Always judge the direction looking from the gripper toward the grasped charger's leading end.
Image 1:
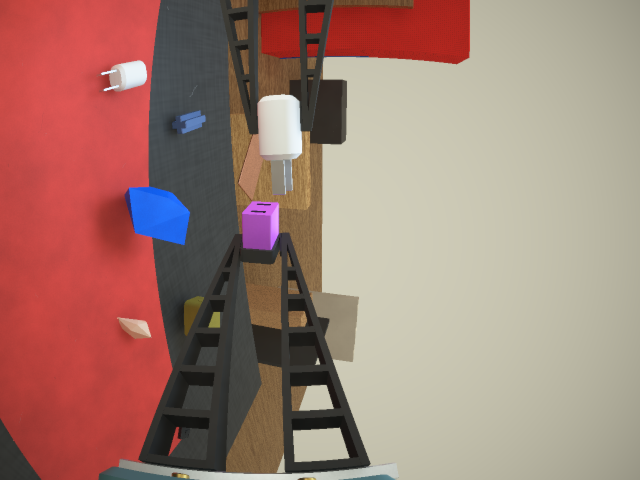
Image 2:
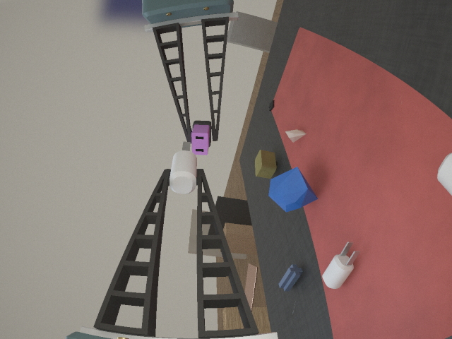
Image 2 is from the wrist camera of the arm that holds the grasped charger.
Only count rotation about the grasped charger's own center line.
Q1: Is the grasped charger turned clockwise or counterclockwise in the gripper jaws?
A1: Clockwise
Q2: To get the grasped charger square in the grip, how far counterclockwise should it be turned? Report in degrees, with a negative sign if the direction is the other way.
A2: 7
